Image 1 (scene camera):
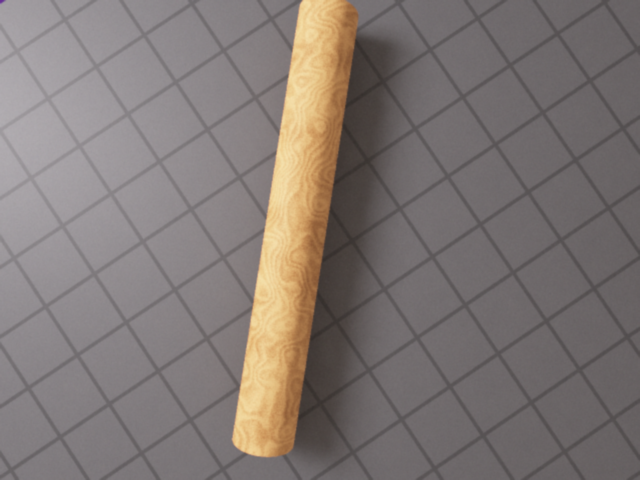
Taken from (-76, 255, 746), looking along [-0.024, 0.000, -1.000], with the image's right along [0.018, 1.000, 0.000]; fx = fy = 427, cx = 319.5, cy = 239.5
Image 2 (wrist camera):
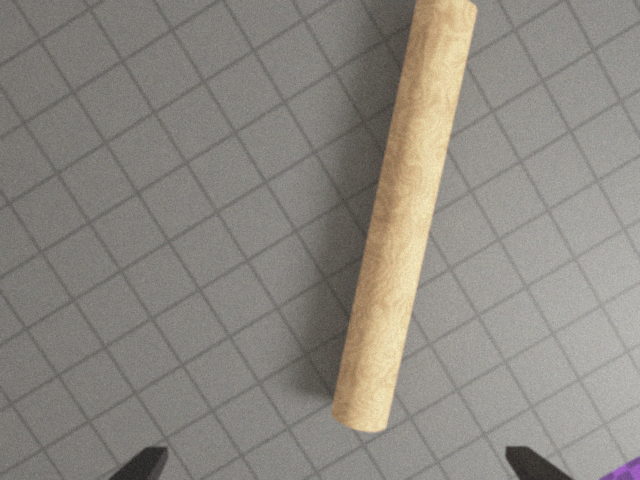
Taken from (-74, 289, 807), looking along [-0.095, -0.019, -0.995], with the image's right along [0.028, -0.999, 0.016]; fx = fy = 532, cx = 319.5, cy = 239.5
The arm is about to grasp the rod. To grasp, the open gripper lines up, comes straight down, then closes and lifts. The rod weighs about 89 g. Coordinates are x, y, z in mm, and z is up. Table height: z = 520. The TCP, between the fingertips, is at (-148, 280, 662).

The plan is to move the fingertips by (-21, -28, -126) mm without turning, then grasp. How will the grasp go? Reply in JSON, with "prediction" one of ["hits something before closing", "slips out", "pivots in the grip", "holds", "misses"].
{"prediction": "holds"}

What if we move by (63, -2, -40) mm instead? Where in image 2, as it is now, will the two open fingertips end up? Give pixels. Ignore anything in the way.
(206, 220) and (481, 222)
